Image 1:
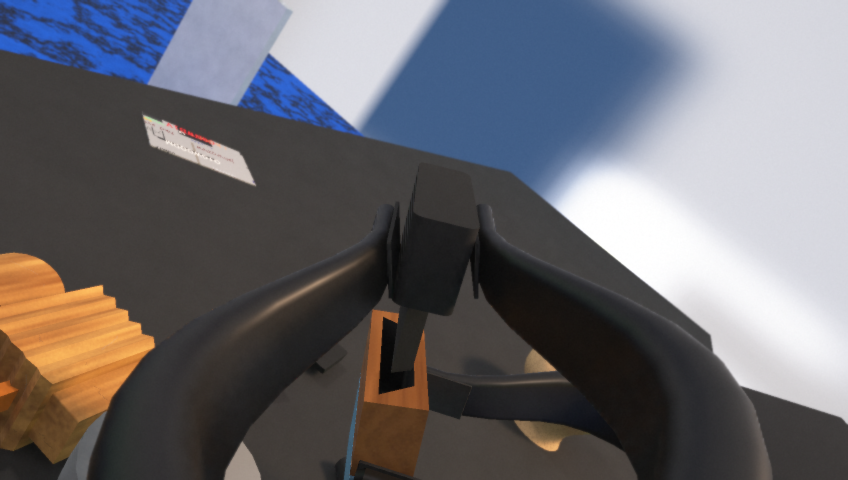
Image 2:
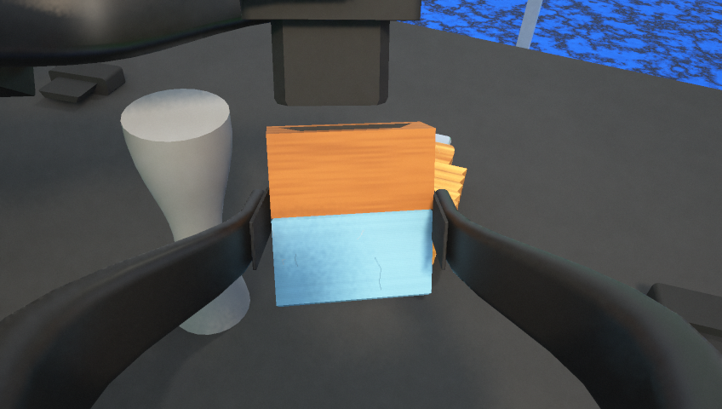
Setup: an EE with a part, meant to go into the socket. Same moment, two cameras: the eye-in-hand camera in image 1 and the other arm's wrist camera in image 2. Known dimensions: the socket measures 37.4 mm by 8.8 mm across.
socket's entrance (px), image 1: (397, 353)
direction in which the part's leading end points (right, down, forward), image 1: [-0.24, 0.91, 0.35]
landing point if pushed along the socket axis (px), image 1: (399, 363)
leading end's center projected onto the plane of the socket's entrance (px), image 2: (332, 128)
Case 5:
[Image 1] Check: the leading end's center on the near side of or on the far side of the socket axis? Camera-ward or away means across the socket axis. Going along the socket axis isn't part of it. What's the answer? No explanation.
near side
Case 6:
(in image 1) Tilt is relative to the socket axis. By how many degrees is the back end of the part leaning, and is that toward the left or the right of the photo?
3°, toward the right.
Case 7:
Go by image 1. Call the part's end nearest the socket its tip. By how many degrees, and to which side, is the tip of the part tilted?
3° to the left
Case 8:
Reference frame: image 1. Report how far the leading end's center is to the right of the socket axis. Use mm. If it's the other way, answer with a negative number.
1.2
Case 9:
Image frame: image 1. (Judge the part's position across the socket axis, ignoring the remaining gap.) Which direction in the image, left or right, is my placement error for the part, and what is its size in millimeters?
Right, 1.2 mm
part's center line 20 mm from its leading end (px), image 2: (331, 24)
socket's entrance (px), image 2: (348, 127)
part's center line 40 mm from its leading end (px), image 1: (444, 196)
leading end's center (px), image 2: (332, 104)
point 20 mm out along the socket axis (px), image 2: (347, 50)
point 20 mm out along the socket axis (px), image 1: (411, 287)
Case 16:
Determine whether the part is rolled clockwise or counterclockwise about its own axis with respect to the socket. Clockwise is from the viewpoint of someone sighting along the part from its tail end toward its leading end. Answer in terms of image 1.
clockwise
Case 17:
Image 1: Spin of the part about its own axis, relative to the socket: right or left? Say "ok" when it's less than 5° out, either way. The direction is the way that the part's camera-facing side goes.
ok
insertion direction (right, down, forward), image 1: [-0.19, 0.91, 0.36]
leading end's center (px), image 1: (404, 343)
